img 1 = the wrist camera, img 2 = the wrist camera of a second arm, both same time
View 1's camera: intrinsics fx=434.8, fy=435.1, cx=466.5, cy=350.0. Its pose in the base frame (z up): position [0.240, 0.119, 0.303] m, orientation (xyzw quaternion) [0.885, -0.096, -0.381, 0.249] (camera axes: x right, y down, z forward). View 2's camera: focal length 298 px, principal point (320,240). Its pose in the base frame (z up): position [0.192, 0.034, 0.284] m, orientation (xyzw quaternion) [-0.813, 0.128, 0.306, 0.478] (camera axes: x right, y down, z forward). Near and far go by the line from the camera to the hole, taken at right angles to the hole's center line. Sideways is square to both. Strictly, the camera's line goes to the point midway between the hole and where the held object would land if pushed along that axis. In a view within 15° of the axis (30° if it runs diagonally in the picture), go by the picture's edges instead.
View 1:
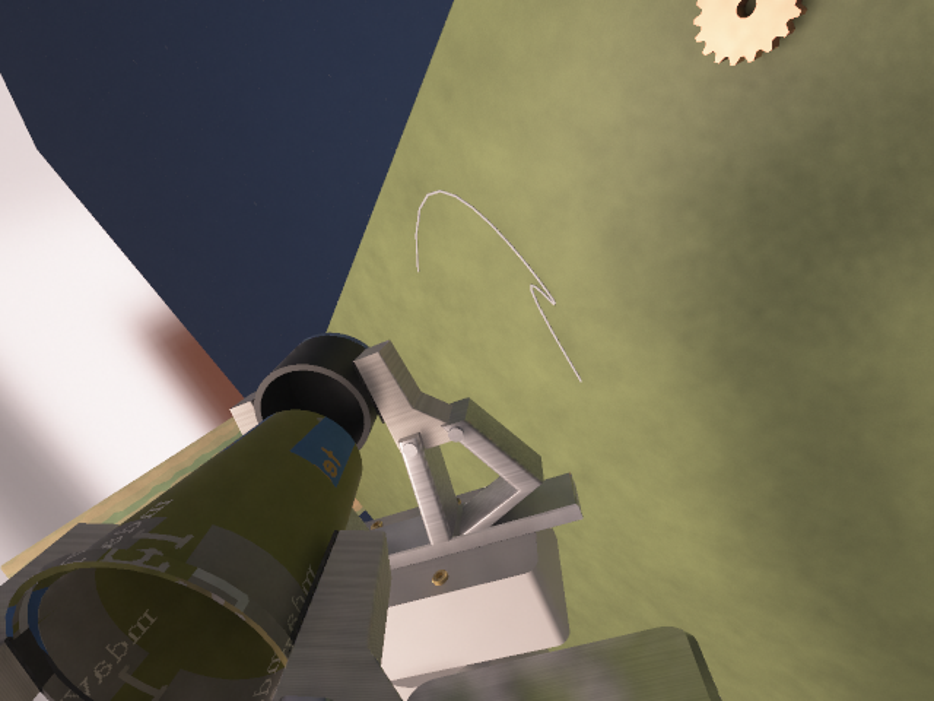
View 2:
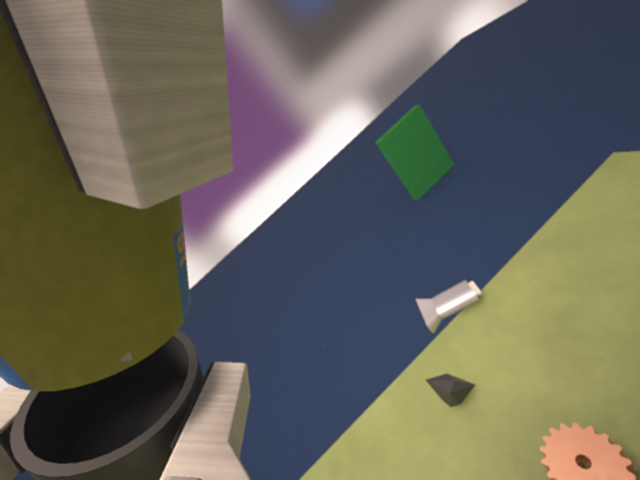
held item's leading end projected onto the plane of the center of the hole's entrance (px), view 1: (334,413)
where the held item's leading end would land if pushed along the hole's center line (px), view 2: (141,390)
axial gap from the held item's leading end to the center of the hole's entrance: 21.6 mm
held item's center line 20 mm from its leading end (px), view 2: (62,218)

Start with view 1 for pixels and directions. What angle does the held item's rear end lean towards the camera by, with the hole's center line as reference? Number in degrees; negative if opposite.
1
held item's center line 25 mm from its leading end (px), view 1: (252,536)
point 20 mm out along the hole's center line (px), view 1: (283,460)
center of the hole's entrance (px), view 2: (114,383)
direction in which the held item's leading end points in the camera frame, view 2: [0.00, 0.89, 0.46]
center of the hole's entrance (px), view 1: (312,417)
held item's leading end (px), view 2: (106,319)

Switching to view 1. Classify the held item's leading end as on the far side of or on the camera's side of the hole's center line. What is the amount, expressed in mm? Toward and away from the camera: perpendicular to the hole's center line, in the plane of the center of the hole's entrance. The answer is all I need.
5.1 mm to the camera's side

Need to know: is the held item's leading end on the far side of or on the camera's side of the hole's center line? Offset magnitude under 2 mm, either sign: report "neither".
camera's side
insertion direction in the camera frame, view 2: [-0.01, 0.86, 0.51]
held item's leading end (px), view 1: (306,460)
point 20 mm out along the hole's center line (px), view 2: (78,319)

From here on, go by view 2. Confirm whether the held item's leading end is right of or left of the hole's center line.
right

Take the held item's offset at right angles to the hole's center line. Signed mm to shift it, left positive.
3.5 mm
